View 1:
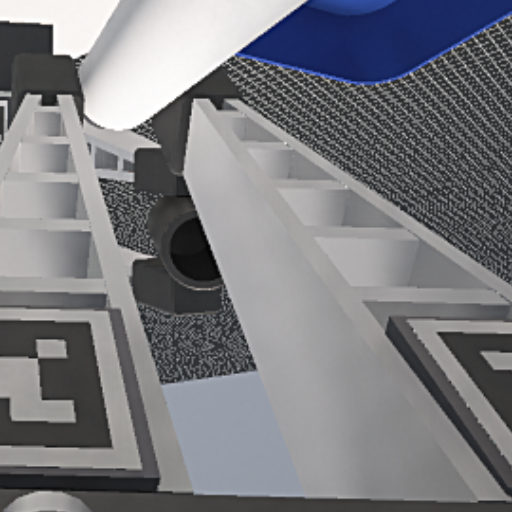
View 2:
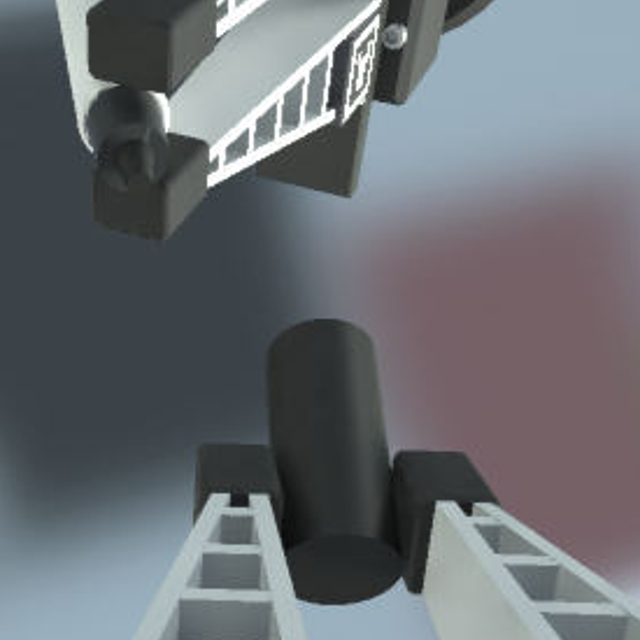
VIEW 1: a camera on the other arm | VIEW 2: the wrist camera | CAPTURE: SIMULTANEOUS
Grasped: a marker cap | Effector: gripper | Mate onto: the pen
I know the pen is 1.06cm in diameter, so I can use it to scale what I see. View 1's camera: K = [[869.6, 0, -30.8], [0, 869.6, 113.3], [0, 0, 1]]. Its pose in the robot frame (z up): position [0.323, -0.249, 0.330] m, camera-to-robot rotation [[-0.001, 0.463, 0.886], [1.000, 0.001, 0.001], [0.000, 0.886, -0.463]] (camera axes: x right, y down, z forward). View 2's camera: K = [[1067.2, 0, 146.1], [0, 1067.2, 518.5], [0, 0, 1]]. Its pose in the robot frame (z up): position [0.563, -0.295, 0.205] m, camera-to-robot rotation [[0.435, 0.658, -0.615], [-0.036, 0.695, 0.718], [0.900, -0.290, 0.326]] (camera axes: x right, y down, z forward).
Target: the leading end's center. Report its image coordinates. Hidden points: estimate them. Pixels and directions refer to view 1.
(202, 249)
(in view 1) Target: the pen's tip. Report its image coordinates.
(99, 106)
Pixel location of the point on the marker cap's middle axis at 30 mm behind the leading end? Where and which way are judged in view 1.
(183, 227)
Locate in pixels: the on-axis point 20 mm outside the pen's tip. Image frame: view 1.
(84, 124)
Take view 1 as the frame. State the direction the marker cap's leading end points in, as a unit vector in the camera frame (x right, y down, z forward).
[-0.13, 0.00, -0.99]
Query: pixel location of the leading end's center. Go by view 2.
(319, 357)
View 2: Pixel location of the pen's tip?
(139, 184)
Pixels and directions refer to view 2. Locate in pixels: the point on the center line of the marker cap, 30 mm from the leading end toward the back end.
(335, 539)
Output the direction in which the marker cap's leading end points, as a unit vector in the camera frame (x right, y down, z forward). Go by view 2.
[0.03, -0.80, 0.59]
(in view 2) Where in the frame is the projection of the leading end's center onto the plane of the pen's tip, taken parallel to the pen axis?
(299, 305)
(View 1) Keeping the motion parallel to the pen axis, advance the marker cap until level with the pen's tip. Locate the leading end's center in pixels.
(222, 249)
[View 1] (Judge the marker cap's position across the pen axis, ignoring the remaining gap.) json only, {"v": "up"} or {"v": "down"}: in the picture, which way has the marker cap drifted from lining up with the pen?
{"v": "down"}
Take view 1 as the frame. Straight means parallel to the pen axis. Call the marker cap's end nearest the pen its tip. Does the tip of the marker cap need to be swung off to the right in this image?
Yes.
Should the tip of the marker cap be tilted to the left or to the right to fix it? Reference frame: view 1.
The tip should be tilted to the right.
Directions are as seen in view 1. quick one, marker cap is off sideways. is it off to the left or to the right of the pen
to the right
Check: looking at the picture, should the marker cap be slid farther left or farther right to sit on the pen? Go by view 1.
Farther left
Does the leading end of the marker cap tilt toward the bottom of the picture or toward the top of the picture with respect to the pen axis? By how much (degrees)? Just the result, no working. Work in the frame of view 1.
down, 9 deg
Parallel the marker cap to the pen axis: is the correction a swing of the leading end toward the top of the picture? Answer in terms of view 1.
yes
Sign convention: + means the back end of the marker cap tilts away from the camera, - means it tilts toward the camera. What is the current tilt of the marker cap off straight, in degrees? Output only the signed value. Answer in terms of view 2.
+4
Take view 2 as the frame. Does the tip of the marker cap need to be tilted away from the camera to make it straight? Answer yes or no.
yes
